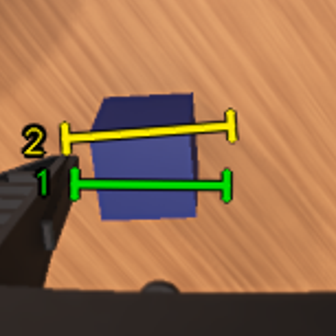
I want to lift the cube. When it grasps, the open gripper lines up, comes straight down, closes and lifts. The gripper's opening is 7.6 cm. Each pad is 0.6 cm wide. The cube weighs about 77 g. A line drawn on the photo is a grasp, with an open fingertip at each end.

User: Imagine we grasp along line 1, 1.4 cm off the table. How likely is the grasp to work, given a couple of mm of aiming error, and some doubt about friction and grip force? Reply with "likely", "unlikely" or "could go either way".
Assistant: likely
